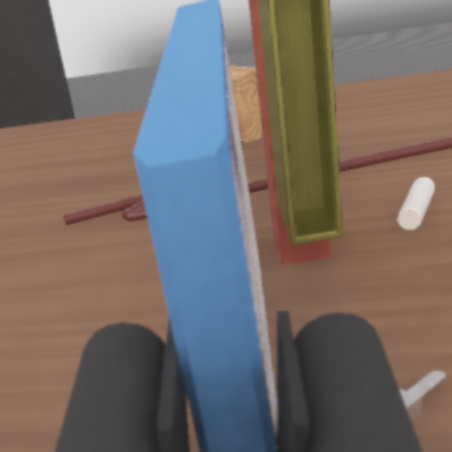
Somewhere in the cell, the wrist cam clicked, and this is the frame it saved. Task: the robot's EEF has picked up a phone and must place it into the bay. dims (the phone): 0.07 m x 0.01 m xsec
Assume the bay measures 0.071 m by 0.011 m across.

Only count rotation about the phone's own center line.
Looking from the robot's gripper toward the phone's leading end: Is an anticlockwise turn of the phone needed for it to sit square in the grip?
no

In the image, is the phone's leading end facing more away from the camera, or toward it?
away
